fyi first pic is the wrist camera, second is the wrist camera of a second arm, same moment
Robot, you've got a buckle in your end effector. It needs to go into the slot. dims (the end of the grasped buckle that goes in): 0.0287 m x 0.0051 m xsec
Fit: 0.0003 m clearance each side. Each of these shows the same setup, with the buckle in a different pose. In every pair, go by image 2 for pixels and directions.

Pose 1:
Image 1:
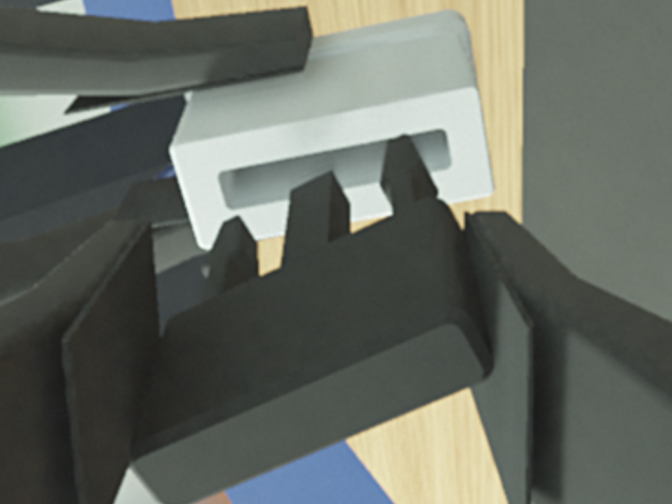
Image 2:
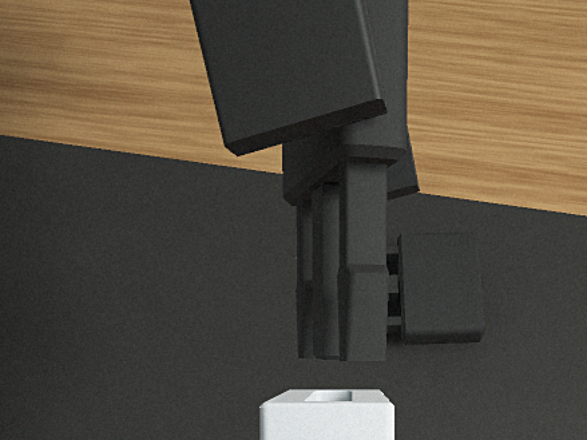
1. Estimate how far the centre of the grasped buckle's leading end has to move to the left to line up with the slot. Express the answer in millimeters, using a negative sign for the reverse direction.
0.8

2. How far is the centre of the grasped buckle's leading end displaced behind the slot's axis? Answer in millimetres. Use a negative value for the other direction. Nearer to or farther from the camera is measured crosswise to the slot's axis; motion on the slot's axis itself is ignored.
-1.8

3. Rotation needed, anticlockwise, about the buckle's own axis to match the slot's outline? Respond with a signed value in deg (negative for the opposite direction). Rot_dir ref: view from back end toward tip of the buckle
-16

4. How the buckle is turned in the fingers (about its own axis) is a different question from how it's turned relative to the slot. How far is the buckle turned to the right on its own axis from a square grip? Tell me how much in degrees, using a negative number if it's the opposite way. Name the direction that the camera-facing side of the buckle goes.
27

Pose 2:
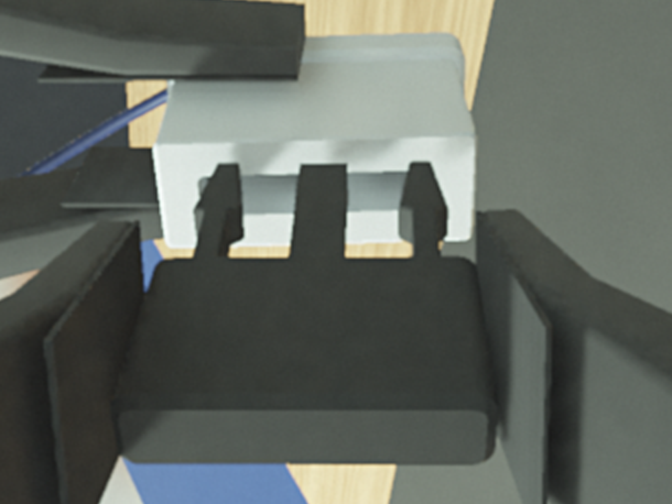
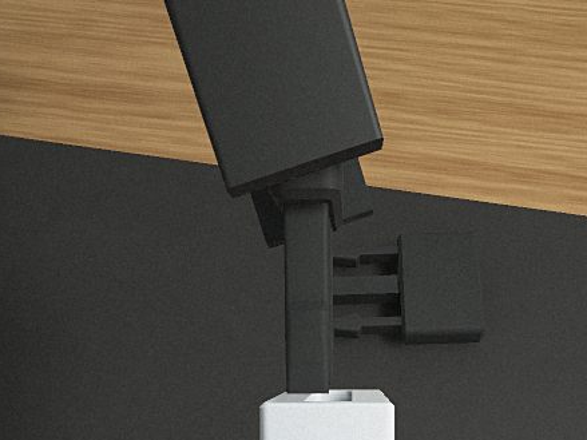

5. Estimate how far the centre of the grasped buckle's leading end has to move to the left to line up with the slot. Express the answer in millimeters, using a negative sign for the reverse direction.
-2.5

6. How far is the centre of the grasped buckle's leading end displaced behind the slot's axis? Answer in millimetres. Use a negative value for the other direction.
1.0

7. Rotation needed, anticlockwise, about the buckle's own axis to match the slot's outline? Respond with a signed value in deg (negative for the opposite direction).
0

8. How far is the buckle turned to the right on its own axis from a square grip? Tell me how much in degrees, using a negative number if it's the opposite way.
0

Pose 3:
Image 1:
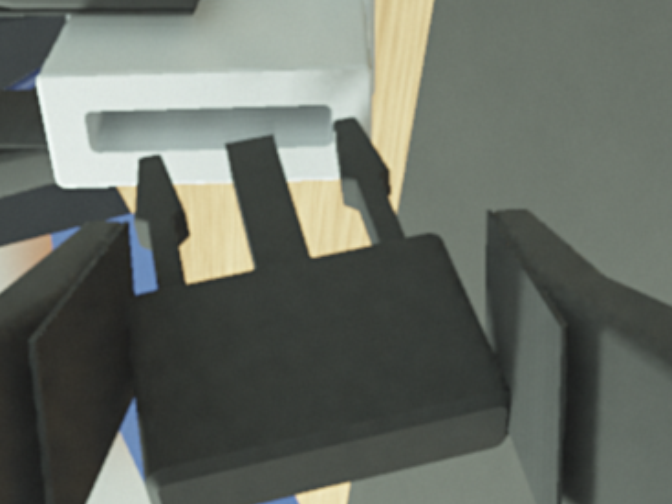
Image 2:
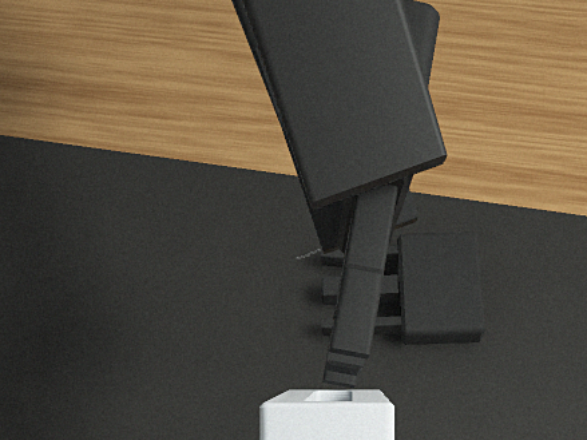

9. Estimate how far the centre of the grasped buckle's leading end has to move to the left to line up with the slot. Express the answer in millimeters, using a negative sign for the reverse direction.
1.7

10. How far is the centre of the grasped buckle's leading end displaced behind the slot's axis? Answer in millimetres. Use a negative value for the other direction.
4.9

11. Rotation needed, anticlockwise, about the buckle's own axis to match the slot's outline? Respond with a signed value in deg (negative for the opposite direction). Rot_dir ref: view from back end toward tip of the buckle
-3

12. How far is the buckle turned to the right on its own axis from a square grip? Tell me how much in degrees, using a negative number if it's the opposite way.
2

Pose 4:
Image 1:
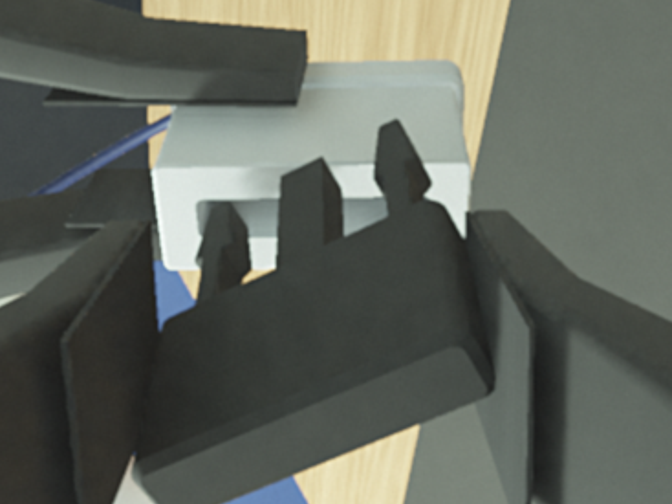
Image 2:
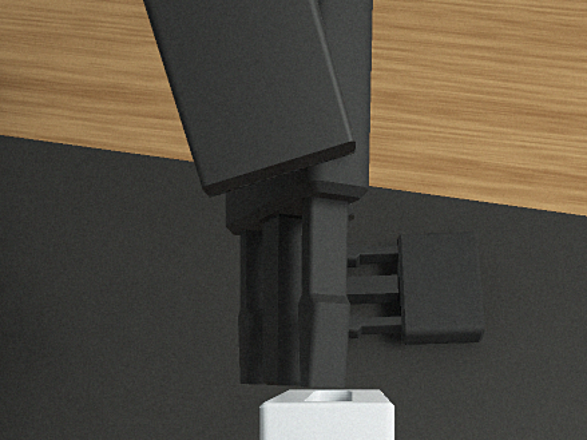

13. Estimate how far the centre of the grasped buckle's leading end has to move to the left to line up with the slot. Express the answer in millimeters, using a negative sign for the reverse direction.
-5.9

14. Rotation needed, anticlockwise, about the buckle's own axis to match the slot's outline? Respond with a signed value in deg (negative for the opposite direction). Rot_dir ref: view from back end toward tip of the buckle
-27

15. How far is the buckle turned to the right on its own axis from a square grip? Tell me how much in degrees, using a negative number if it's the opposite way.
27

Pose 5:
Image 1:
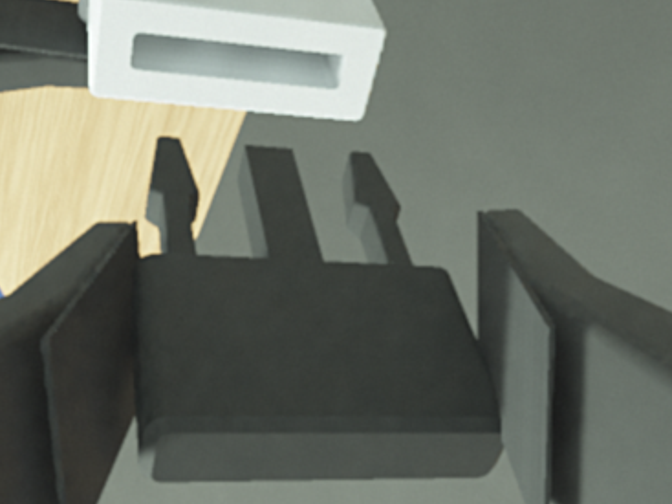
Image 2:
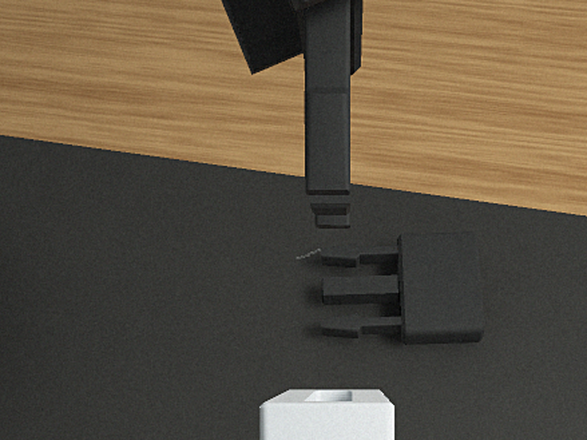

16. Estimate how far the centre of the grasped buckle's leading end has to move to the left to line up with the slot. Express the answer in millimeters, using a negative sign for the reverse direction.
0.0

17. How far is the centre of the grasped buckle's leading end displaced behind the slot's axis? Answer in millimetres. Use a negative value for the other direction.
0.0

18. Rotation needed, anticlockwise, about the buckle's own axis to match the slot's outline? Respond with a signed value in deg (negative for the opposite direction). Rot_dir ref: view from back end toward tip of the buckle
0

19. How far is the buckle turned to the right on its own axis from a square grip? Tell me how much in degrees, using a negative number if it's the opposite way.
-14

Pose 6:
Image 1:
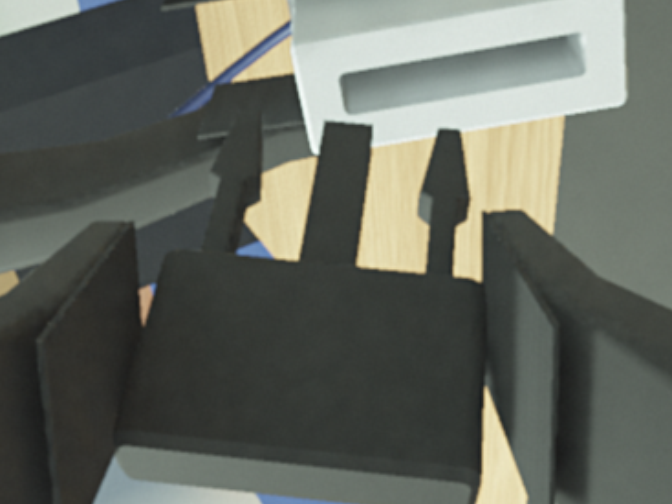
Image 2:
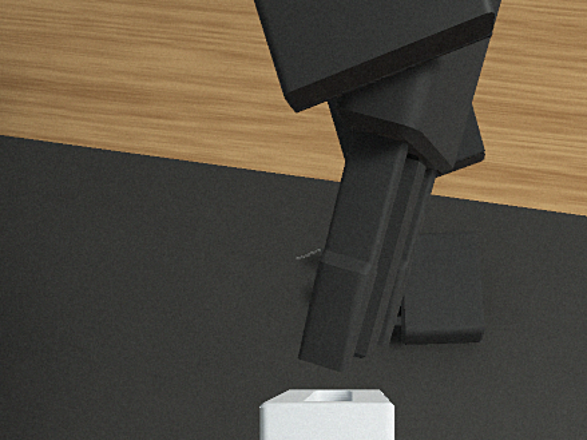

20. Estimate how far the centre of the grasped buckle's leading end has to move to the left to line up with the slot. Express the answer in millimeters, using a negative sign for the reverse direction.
2.2

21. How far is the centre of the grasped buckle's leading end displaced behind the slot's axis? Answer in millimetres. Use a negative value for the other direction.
-14.3

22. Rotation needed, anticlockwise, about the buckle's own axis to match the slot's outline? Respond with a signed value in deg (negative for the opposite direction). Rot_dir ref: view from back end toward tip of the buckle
12

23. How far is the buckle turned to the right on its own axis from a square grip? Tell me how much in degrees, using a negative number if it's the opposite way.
-2
